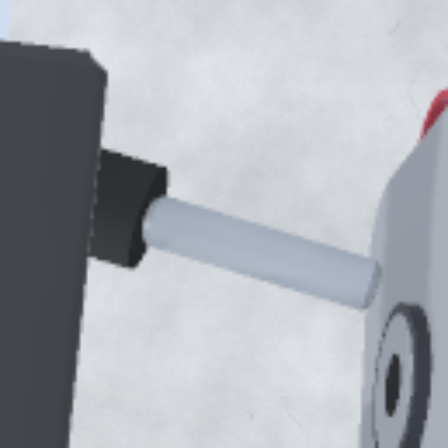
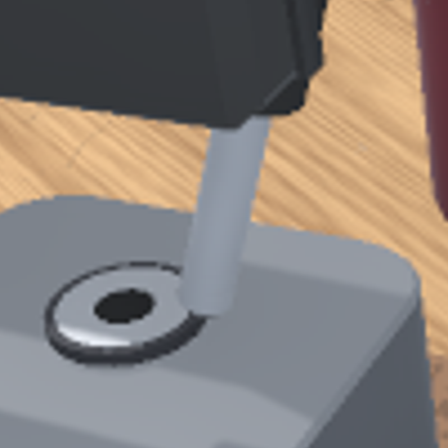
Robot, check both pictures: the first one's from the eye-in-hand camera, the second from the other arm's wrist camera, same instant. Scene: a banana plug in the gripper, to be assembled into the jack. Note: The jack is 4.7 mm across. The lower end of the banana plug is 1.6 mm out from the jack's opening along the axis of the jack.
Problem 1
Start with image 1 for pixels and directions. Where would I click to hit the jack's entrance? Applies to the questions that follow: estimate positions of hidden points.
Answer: (393, 385)
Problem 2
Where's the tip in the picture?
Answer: (377, 287)
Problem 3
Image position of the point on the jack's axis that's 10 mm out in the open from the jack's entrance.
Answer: (258, 374)
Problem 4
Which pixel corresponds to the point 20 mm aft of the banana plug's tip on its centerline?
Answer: (123, 210)
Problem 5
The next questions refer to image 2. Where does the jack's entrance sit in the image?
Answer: (124, 306)
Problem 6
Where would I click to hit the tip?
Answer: (202, 307)
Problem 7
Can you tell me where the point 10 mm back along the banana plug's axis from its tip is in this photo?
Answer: (227, 189)
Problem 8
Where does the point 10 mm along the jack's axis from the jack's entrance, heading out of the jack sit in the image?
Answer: (103, 193)
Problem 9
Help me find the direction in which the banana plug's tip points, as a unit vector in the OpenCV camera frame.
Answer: [-0.19, 0.85, 0.49]
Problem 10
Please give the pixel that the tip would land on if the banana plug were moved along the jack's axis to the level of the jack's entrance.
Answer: (206, 325)
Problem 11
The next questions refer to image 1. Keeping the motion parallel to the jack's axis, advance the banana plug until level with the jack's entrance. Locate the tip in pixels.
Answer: (398, 289)
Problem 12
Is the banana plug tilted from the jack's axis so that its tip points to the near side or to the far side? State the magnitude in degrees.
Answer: Near side, 14°
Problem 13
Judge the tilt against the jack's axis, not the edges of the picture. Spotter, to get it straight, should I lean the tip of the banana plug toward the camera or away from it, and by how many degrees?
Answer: Away from the camera, 14°
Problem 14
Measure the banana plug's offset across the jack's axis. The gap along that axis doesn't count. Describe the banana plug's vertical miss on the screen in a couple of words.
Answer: Too far up
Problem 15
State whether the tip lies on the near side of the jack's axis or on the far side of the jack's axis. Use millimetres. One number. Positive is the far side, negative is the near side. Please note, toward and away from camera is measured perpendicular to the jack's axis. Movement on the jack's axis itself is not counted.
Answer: 1
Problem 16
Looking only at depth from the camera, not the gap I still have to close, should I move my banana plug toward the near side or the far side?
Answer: Toward the near side.
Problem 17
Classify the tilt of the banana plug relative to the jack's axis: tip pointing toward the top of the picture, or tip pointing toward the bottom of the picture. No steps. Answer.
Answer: Down
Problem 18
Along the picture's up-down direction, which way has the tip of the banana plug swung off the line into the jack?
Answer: Downward
